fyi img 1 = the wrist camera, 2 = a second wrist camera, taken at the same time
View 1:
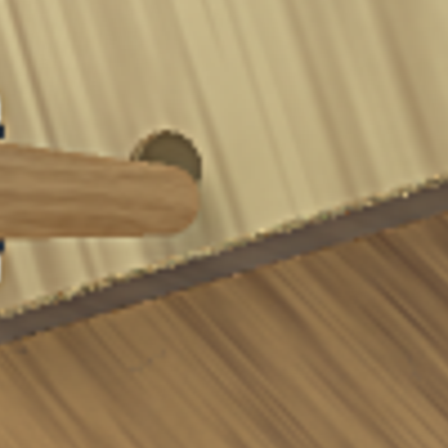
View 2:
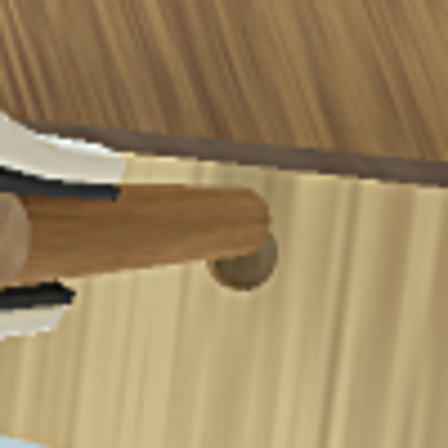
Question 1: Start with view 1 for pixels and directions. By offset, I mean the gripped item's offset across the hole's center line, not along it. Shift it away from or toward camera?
Away

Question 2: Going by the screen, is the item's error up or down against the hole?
The error is down on the screen.

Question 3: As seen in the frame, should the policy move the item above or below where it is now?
Above

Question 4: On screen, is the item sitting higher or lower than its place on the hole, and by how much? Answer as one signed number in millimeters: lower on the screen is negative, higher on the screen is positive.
-5.3 mm
